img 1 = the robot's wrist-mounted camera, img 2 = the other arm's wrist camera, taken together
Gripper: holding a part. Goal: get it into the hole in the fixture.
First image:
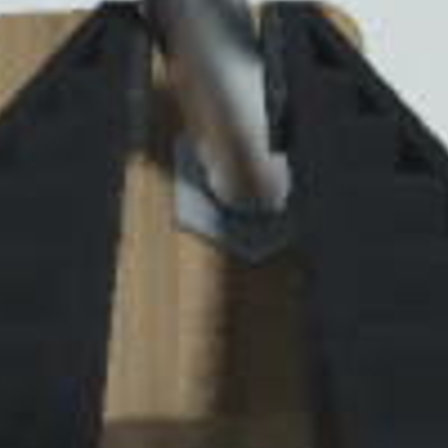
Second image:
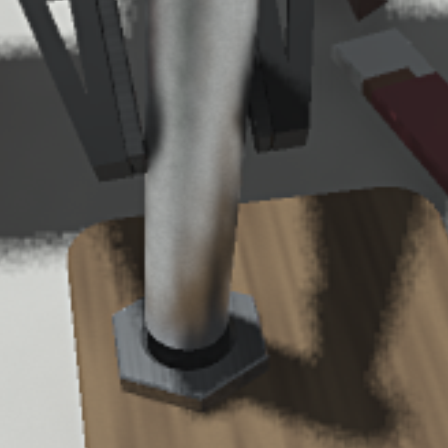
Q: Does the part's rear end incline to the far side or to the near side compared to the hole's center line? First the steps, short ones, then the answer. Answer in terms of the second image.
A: If it were straight, the part would be seen about 45° from end-on
It's seen about 41° from end-on
Its rear end leans 45 - 41 = 4° to the near side, so its tip points to the far side
Final answer: near side
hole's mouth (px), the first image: (253, 173)
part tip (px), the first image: (252, 172)
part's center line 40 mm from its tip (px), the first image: (204, 29)
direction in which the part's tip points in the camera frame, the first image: [0.18, 0.62, 0.76]
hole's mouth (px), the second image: (188, 334)
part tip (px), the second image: (186, 317)
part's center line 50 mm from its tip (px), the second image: (200, 38)
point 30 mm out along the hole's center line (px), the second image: (172, 182)
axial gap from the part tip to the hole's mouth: 2.8 mm
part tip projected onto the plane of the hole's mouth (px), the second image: (187, 330)
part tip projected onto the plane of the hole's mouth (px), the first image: (253, 179)
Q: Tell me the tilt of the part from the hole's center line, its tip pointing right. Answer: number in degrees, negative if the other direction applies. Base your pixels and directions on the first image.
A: 5
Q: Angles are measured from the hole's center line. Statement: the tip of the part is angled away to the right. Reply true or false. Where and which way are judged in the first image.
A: true
